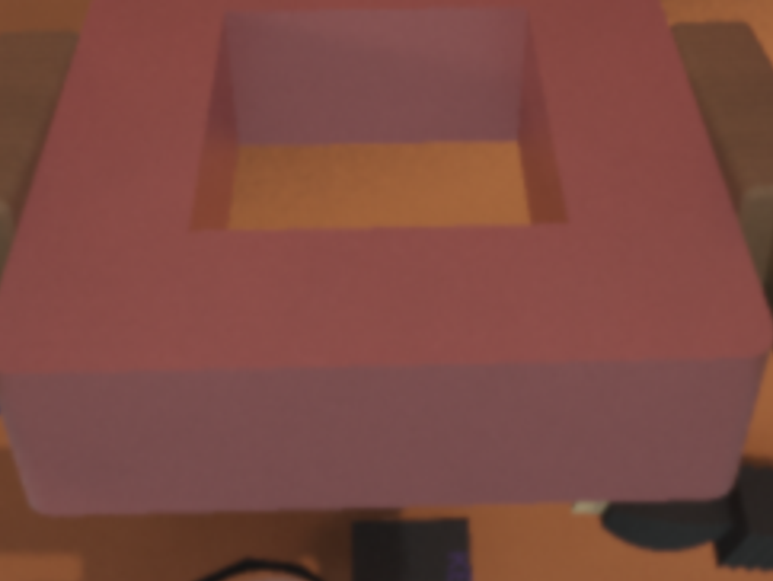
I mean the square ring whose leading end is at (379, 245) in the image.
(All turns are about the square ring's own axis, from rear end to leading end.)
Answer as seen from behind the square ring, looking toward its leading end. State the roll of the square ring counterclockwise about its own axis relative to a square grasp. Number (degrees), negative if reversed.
0.0
